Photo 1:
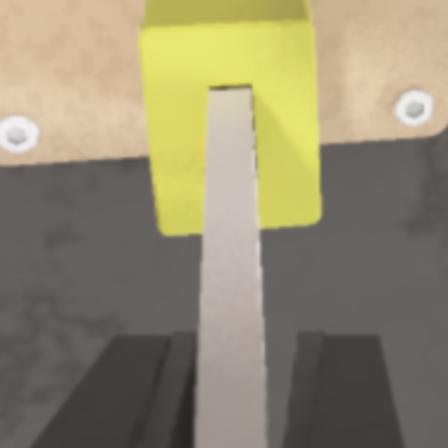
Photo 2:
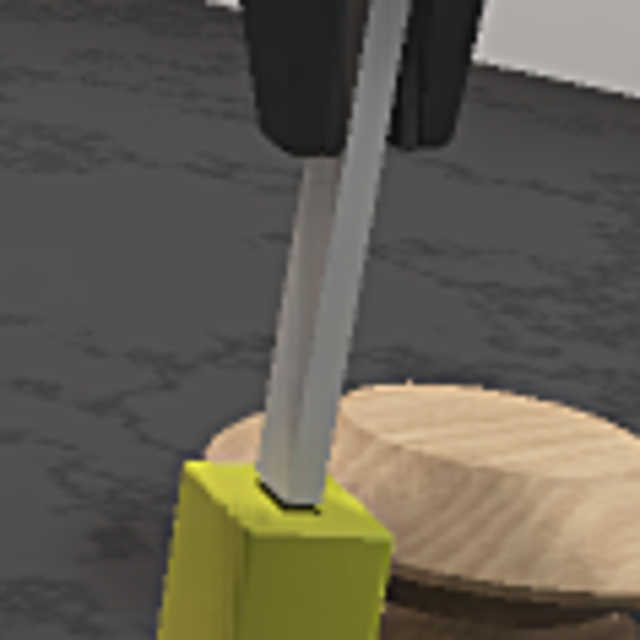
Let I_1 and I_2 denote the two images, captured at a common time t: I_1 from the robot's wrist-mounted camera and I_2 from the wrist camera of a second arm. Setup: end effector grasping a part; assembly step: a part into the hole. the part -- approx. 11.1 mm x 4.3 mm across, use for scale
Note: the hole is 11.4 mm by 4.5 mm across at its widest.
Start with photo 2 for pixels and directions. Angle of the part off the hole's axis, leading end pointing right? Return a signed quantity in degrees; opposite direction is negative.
0
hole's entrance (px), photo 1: [233, 133]
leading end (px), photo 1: [232, 137]
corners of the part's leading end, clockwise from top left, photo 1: [208, 91], [250, 88], [256, 182], [215, 185]
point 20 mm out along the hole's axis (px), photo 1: [234, 240]
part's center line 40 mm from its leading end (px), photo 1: [235, 411]
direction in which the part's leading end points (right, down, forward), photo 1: [-0.15, -0.39, 0.91]
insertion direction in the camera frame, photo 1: [-0.14, -0.39, 0.91]
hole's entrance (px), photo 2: [286, 496]
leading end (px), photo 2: [287, 487]
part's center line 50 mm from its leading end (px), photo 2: [364, 39]
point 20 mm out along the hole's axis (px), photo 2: [315, 324]
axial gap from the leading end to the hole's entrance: 1.1 mm
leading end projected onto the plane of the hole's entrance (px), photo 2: [286, 496]
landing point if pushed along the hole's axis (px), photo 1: [232, 132]
